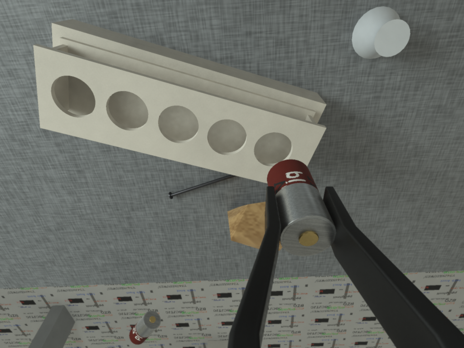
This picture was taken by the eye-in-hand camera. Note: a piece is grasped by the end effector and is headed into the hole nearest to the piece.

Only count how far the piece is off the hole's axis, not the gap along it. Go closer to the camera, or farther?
Closer.
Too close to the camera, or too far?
Too far.
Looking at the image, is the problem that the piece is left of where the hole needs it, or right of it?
It's right of it.
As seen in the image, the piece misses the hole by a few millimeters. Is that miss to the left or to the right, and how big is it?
To the right, 4.7 mm
